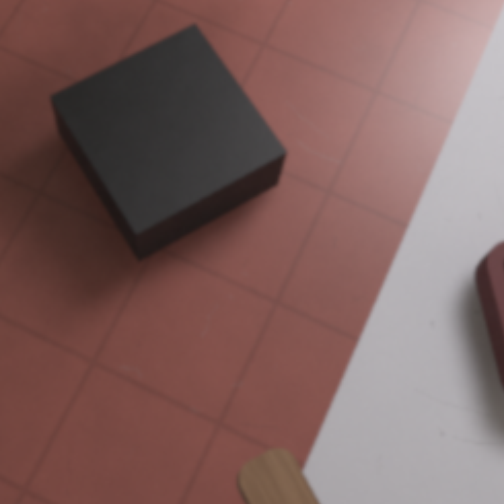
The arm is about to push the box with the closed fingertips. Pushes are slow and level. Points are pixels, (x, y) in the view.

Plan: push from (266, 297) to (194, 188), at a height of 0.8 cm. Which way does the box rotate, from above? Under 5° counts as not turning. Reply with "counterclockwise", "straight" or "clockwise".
straight
